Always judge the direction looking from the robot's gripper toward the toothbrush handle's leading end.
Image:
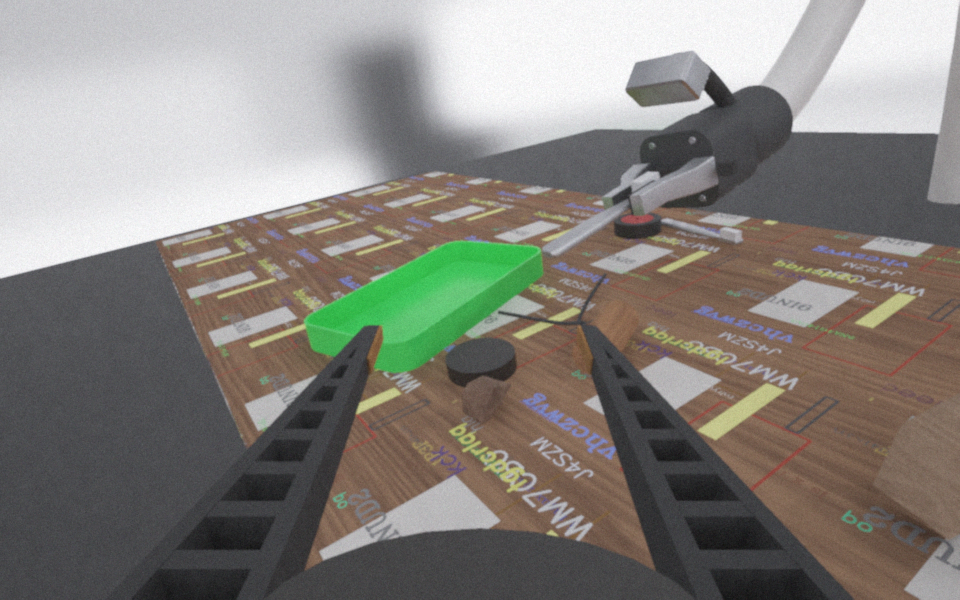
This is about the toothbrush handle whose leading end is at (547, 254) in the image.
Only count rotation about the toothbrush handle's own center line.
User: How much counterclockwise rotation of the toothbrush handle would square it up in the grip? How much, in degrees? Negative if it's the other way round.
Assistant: -8
